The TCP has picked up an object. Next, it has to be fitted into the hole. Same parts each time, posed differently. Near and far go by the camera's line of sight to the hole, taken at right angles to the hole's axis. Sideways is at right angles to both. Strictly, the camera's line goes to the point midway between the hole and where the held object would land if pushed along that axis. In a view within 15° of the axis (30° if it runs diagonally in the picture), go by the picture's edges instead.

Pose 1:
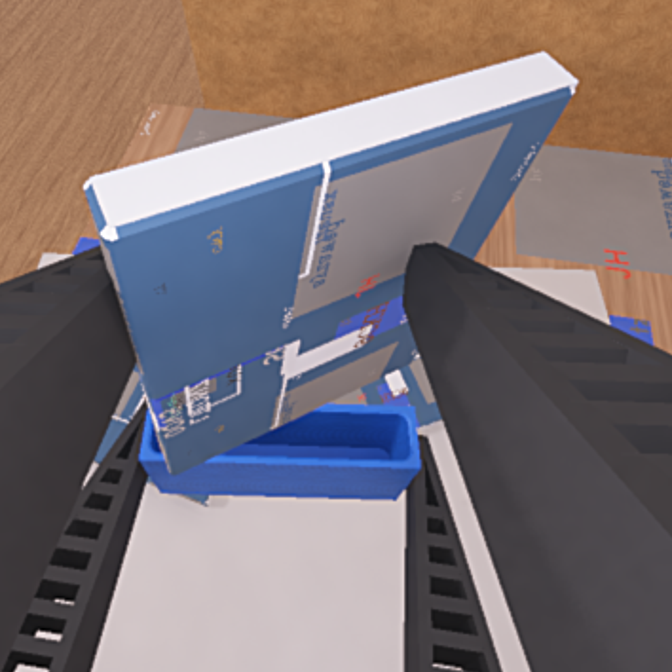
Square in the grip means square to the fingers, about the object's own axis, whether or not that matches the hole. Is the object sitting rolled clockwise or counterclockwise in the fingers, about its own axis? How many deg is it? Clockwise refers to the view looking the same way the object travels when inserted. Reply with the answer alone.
Counterclockwise, 28.1 degrees
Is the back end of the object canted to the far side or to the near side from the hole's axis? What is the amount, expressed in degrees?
Far side, 0.5 degrees
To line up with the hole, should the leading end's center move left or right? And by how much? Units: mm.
Left, 2.9 mm
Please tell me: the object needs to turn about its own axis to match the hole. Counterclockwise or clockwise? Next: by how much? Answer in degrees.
Clockwise, 28.0 degrees

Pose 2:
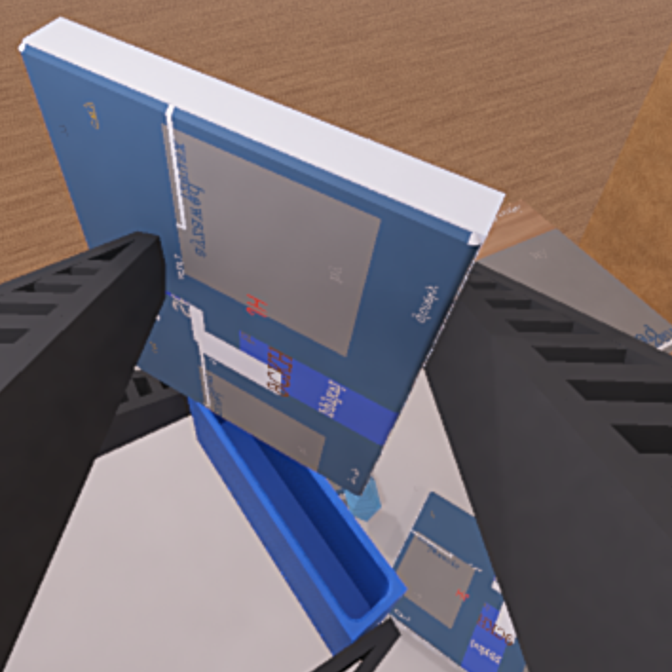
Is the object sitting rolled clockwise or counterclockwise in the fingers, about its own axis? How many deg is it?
Clockwise, 28.1 degrees
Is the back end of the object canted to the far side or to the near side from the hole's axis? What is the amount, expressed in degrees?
Near side, 2.6 degrees
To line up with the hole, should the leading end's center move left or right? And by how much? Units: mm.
Right, 10.9 mm
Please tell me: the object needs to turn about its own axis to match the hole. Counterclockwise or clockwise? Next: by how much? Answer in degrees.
Clockwise, 24.6 degrees

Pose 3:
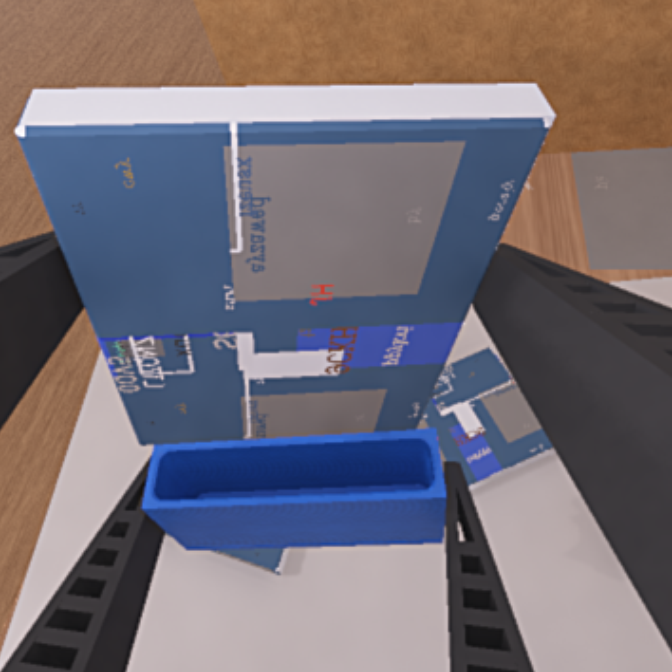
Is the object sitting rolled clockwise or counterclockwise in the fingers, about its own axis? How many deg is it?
Counterclockwise, 5.2 degrees
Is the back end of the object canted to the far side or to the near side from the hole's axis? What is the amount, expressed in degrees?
Near side, 4.9 degrees
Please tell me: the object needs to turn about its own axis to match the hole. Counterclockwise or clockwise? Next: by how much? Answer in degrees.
Clockwise, 5.2 degrees

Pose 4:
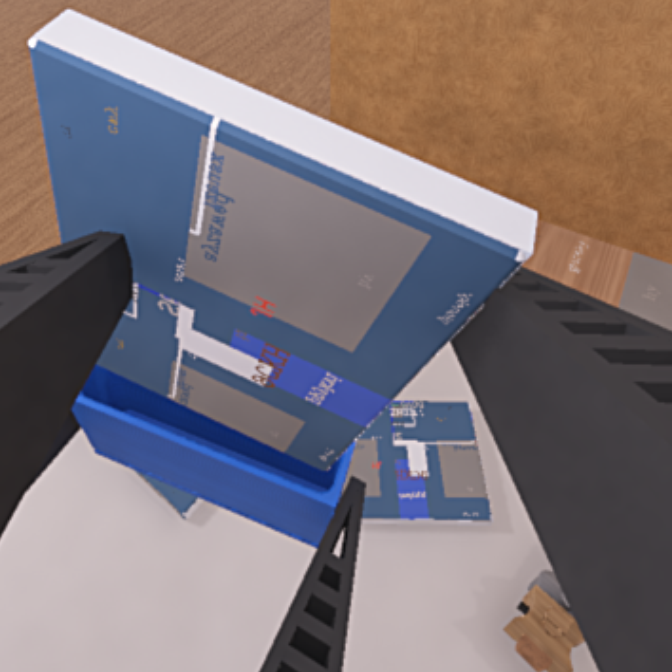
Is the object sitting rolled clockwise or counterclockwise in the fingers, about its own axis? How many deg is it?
Clockwise, 19.8 degrees
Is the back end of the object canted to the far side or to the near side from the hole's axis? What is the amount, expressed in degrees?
Near side, 7.7 degrees
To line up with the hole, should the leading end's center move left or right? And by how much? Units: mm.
Left, 1.1 mm
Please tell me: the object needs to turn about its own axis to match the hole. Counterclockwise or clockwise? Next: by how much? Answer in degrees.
Clockwise, 0.6 degrees

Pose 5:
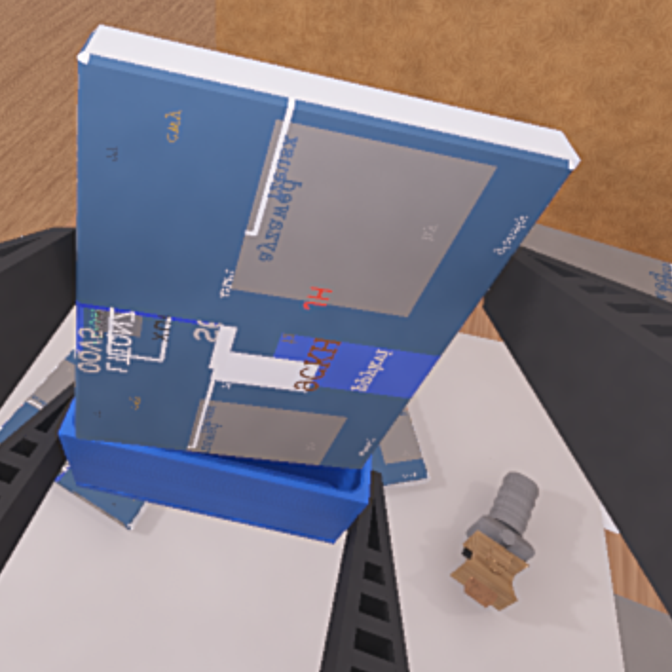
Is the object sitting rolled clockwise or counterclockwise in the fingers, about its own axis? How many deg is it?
Counterclockwise, 1.6 degrees
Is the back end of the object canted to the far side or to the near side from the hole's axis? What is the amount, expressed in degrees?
Far side, 6.9 degrees
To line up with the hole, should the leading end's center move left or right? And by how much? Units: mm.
Left, 1.0 mm
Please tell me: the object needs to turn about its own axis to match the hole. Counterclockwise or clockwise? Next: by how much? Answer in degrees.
Clockwise, 8.7 degrees

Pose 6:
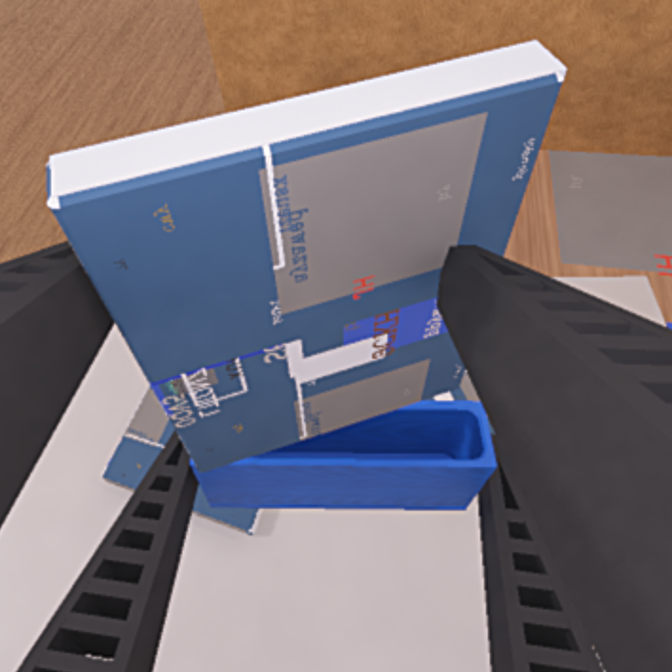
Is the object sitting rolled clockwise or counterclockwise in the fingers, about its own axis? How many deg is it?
Counterclockwise, 17.9 degrees
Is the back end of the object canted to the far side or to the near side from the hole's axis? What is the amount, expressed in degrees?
Near side, 0.1 degrees
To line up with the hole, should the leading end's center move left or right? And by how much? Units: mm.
Right, 3.8 mm
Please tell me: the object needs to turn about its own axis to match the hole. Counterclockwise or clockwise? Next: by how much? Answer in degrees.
Clockwise, 17.9 degrees

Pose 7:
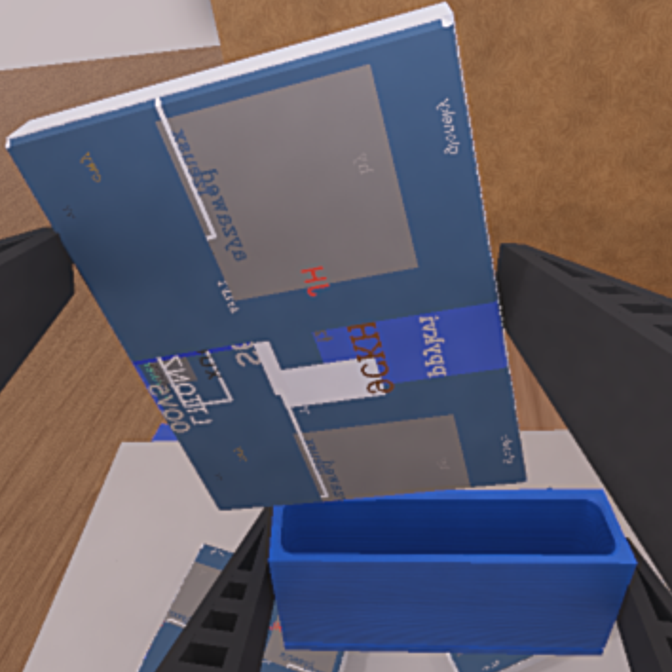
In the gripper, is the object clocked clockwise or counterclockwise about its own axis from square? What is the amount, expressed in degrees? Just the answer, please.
Clockwise, 5.6 degrees
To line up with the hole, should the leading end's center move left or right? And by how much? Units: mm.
Right, 18.5 mm
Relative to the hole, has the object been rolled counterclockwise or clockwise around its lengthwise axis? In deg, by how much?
Clockwise, 2.8 degrees
